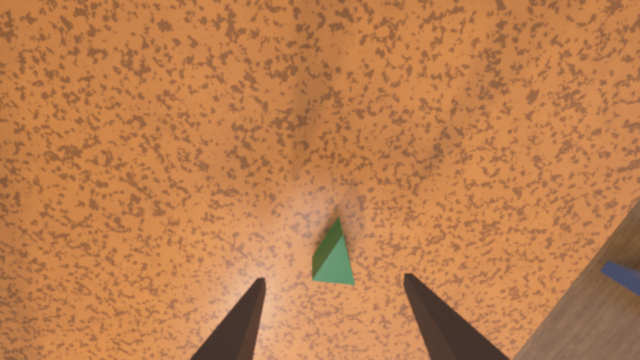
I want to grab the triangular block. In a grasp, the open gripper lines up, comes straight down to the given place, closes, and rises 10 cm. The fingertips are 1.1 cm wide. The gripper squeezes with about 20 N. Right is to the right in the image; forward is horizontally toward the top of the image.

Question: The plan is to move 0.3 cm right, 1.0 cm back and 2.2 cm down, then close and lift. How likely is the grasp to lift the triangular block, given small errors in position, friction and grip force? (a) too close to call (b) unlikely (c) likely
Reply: a

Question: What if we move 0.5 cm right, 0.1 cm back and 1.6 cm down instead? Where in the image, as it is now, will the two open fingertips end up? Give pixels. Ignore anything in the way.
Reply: (276, 269) and (402, 265)

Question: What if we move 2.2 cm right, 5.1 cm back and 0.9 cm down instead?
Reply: (301, 329) and (421, 325)

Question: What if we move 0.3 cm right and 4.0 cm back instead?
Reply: (273, 328) and (401, 324)

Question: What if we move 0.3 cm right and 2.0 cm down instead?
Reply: (274, 264) and (399, 260)

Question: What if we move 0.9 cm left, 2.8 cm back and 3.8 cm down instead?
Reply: (265, 278) and (375, 275)

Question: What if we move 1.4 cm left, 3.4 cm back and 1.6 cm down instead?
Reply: (253, 306) and (374, 302)
